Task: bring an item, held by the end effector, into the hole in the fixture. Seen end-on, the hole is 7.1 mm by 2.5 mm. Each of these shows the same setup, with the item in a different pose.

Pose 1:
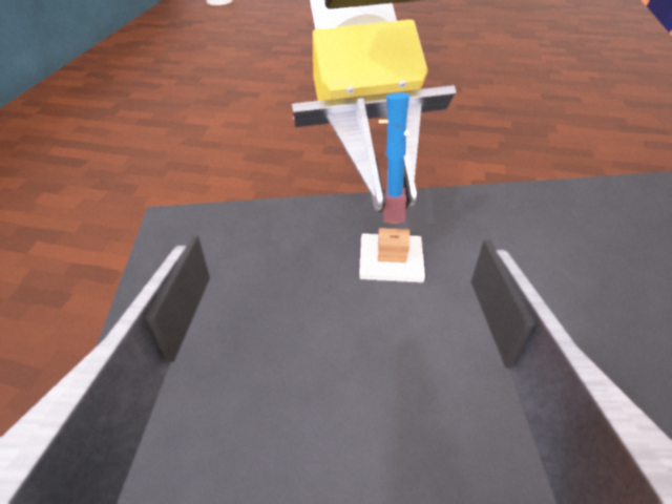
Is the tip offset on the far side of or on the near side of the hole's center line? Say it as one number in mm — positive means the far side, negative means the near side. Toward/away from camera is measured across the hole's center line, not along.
1.9
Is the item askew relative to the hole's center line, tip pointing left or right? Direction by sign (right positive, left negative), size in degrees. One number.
4
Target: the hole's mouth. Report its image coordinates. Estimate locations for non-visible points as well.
[394, 236]
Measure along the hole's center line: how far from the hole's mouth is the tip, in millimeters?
11.9 mm

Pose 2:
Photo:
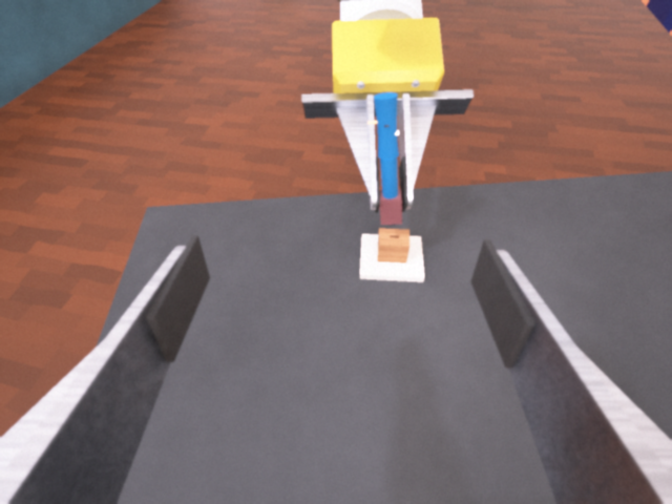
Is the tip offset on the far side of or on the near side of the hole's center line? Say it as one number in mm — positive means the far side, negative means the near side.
-3.4
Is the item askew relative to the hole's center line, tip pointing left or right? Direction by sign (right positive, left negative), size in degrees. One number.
7
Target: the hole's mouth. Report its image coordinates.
[394, 236]
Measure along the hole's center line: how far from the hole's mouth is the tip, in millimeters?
15.3 mm

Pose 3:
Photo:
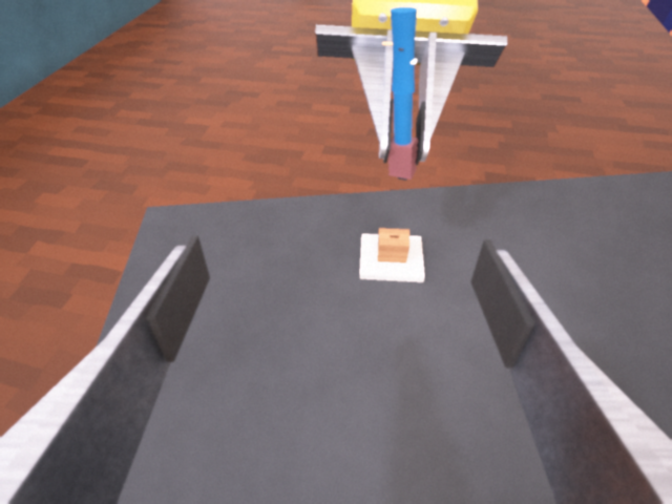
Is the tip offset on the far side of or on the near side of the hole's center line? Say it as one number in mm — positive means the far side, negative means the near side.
1.3
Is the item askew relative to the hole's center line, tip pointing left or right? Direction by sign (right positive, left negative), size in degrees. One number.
6
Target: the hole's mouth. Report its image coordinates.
[394, 236]
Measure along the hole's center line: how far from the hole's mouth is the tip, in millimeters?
49.8 mm
